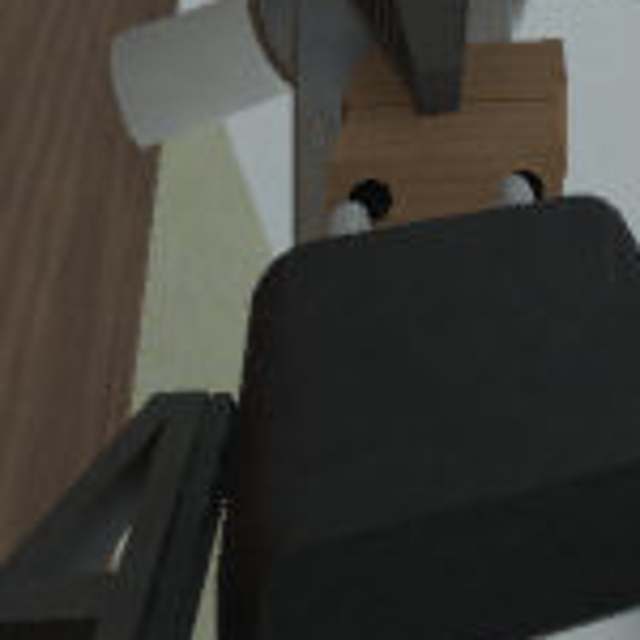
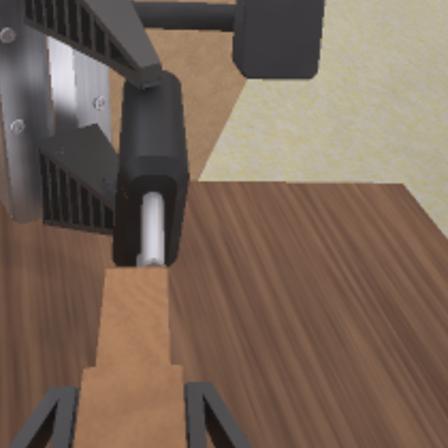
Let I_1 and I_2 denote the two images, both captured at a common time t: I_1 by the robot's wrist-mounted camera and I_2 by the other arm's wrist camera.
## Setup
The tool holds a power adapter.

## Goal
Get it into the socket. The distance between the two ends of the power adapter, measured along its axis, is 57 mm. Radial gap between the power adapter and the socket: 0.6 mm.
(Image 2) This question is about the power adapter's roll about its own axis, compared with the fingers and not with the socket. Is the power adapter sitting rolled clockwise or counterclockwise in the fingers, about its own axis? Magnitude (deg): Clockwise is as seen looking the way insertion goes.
5° counterclockwise
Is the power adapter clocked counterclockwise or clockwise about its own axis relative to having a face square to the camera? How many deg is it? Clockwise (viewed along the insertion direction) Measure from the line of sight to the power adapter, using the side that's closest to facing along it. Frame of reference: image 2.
5° counterclockwise
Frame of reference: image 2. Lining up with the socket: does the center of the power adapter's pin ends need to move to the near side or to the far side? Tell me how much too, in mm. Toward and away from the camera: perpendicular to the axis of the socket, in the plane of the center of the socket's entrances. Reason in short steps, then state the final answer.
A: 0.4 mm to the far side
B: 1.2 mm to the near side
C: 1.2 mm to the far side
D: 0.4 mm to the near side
Image 2: leading end at (149,300), socket at (133,333)
Image 1: leading end at (431,205), socket at (446,197)
Let g be the gap along the axis, d the offset away from image 2's camera, and s the offset to the right in image 2
s ≈ 2.8 mm
In image 2 it looks 5.6 mm out along the axis: 0.75 g - 0.67 d + 0.01 s = 5.6
In image 1 it looks -1.6 mm across the axis (right is positive): -0.99 d - 0.13 s = -1.6
Solving: g = 8.5 mm, d = 1.2 mm
Answer: B
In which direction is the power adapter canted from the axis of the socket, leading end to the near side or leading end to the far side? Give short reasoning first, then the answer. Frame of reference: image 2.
Leading end at (149,300)
50 mm back along its center line: (148,134)
If it were straight, that would be at (150,159)
The difference has a component of 26.5 px to the near side
At about 3.1 px/mm, that's 26.5 / 3.1 = 8.5 mm
Its back end leans asin(8.5 / 50) = 10° that way, so its leading end points to the far side
Answer: Far side
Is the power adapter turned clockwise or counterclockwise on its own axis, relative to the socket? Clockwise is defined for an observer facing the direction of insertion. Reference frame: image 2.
Counterclockwise
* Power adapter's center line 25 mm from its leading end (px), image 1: (455,319)
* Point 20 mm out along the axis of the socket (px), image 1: (434,277)
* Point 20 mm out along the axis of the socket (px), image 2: (136,253)
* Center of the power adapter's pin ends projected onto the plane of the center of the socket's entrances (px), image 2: (149,338)
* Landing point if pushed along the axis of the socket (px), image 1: (437,175)
